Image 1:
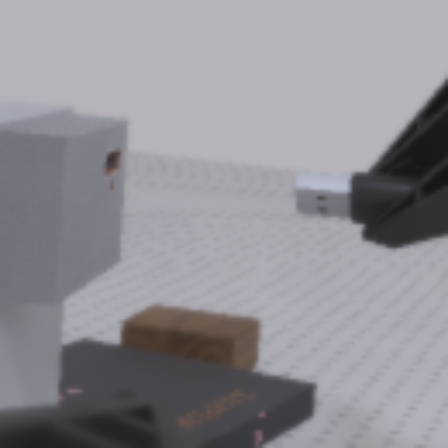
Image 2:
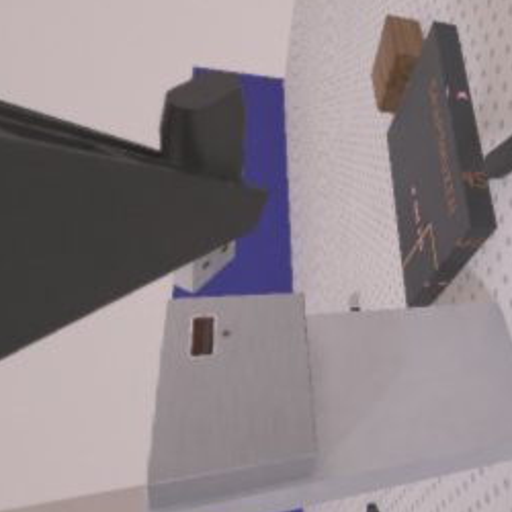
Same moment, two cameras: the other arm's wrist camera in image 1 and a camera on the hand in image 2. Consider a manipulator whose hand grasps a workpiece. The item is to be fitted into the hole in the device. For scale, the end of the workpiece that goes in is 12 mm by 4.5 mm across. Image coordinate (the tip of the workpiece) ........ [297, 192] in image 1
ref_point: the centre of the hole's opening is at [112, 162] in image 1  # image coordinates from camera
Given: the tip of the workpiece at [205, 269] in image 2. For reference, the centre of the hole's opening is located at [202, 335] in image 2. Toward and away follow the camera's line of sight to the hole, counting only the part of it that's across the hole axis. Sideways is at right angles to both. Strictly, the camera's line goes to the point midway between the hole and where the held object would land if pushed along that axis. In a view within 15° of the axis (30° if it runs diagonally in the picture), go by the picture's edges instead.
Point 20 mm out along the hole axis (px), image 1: [198, 170]
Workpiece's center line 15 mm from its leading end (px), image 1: [365, 198]
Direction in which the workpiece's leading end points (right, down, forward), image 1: [-0.99, -0.09, 0.06]
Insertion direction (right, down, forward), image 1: [-0.99, -0.10, 0.05]
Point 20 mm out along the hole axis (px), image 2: [203, 288]
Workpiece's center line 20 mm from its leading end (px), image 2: [205, 200]
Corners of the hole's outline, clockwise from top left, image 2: [193, 317], [214, 316], [213, 354], [190, 356]
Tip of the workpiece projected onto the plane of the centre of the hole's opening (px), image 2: [203, 385]
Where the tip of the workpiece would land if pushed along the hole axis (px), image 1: [95, 172]

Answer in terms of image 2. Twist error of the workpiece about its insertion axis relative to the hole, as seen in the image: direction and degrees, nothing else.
clockwise 36°

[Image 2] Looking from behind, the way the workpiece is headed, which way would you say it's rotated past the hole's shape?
Clockwise.

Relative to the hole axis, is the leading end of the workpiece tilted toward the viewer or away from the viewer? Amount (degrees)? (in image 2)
1° away

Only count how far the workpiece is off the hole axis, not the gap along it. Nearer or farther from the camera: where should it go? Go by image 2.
farther

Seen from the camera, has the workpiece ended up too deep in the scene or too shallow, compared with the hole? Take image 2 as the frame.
Too shallow
